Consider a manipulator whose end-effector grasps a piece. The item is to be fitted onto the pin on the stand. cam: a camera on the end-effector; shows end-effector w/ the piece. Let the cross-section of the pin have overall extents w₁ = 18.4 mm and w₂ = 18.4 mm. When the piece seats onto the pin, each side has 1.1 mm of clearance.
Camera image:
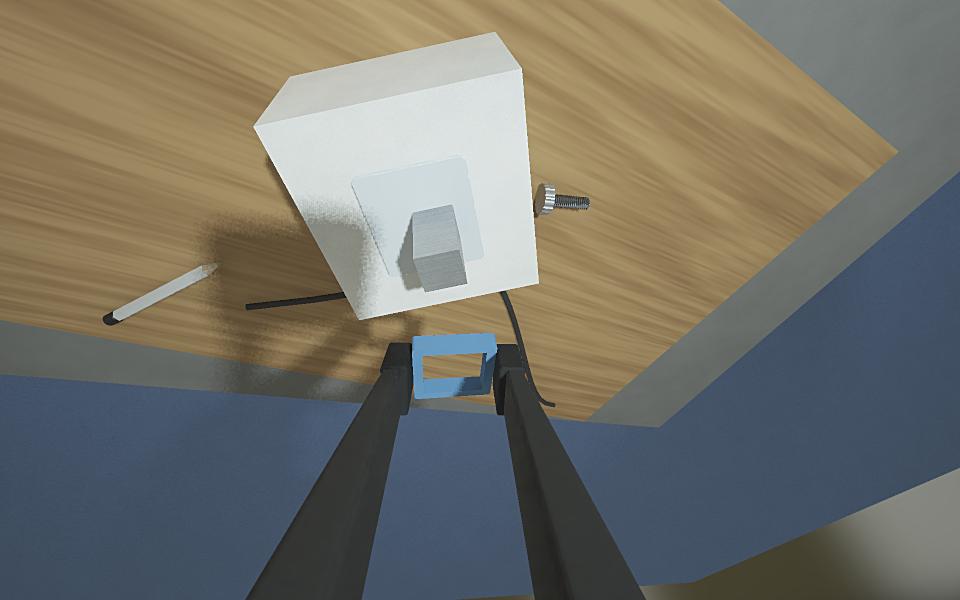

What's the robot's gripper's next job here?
Twist the piece 14° anticlockwise, as seen from its rear end. Shift the piece 1.2 mm to the left and 6.7 mm nearer to the camera. Then slide it straight on.
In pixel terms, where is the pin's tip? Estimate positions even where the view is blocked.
(441, 271)
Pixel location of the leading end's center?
(452, 359)
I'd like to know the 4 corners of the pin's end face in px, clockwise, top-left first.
(413, 258), (459, 249), (467, 283), (424, 292)
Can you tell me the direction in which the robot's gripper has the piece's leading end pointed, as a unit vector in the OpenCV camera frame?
[-0.12, -0.68, 0.72]
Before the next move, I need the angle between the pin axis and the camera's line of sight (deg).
39°
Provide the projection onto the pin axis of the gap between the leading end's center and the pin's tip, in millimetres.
40.2 mm
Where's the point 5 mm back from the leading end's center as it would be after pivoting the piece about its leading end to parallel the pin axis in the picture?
(453, 371)
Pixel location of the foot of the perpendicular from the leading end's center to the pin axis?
(448, 347)
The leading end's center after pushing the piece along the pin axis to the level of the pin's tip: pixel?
(445, 283)
